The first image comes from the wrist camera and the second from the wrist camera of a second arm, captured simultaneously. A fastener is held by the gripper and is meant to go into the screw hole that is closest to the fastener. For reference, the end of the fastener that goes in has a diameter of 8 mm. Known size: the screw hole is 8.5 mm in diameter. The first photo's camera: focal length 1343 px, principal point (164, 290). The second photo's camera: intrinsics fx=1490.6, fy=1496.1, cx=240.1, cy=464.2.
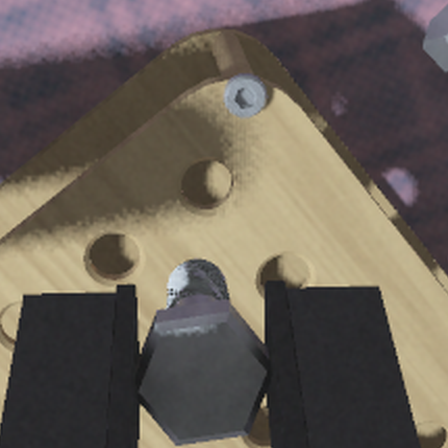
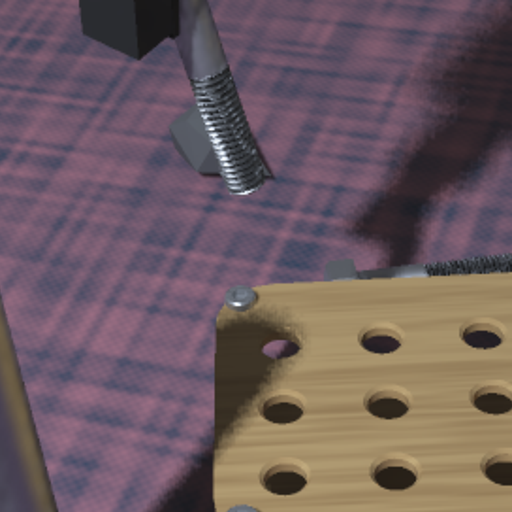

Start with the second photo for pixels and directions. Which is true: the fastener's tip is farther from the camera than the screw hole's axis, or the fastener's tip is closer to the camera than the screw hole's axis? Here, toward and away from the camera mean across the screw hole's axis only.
closer
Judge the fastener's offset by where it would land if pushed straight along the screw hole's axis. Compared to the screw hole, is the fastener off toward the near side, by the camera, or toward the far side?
Toward the near side, 2.6 mm.
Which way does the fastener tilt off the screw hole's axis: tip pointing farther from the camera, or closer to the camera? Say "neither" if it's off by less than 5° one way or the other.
closer
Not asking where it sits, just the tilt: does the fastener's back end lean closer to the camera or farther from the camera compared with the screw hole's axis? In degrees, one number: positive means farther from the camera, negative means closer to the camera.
6.0
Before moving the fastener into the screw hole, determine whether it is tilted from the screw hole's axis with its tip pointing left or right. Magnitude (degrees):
right, 13.5°
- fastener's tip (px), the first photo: (197, 287)
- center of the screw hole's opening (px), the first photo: (207, 187)
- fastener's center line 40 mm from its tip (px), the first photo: (201, 359)
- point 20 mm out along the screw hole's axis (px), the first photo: (219, 234)
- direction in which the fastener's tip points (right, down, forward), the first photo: [0.01, -0.19, 0.98]
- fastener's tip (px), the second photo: (247, 185)
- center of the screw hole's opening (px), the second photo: (280, 342)
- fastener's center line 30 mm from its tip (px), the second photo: (198, 42)
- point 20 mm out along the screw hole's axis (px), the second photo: (276, 268)
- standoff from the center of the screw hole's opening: 42.5 mm
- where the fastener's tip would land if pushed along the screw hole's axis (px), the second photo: (258, 352)
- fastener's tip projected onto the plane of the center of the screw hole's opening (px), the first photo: (175, 175)
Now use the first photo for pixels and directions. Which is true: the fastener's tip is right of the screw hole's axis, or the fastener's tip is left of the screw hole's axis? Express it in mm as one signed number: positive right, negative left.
-4.6
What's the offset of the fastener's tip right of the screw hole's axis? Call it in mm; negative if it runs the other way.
-4.6
